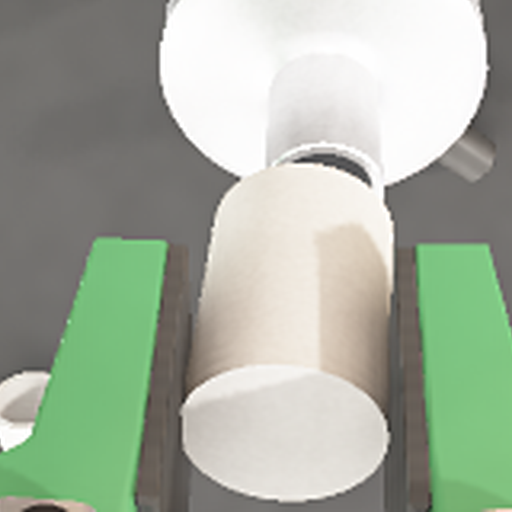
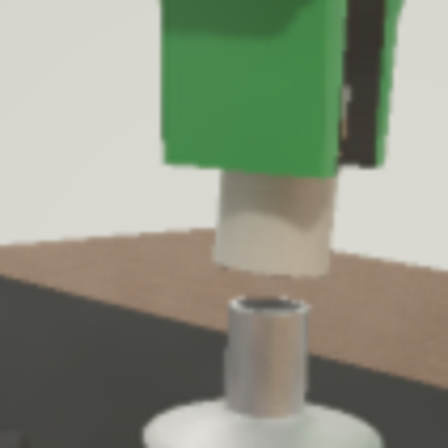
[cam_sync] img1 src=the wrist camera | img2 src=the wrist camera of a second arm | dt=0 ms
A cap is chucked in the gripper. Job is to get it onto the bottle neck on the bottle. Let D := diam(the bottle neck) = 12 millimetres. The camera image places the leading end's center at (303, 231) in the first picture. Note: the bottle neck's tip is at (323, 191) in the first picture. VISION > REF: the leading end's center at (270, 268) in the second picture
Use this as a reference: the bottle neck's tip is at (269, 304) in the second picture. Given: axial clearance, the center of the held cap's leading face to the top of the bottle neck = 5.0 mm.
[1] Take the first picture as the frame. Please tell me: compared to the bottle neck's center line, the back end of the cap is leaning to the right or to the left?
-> Left
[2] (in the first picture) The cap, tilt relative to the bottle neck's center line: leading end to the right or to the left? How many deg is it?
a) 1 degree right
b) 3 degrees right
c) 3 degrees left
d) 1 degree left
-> b
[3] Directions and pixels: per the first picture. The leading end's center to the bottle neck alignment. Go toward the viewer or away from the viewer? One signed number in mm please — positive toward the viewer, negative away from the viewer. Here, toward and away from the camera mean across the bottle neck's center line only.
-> 1
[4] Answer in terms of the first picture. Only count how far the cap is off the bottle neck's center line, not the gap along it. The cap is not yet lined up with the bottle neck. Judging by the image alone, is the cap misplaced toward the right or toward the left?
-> Toward the left
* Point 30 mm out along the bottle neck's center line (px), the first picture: (322, 422)
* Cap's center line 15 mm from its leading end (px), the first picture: (292, 337)
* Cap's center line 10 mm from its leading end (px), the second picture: (277, 200)
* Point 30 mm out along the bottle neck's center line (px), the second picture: (279, 94)
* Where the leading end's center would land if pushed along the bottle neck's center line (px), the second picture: (268, 301)
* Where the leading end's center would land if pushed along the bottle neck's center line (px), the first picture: (304, 197)
